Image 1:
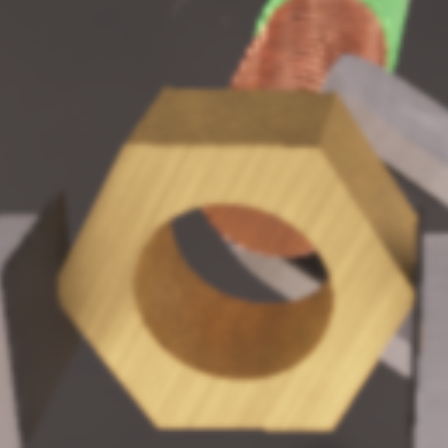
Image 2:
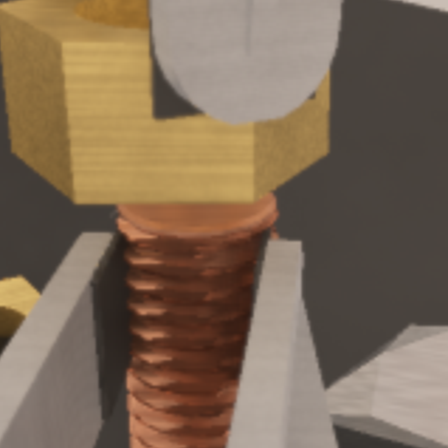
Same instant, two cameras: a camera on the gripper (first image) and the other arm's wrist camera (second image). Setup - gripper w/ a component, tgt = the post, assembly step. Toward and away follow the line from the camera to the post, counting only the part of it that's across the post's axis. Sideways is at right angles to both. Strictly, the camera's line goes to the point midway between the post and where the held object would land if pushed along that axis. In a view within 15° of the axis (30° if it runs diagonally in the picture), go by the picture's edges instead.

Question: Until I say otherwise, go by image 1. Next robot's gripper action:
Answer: Move the component 3 mm toward the camera. Then guide it straight on.
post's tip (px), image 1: (275, 185)
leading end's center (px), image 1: (260, 224)
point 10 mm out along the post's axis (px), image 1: (264, 214)
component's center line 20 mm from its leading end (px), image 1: (234, 293)
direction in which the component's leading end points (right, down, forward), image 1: [0.01, -0.45, 0.89]
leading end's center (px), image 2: (173, 153)
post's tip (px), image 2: (197, 196)
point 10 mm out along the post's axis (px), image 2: (195, 131)
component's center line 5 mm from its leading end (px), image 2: (171, 120)
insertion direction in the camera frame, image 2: [-0.05, 0.90, 0.43]
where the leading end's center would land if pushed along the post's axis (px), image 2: (175, 197)
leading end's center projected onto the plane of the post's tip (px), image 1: (267, 204)
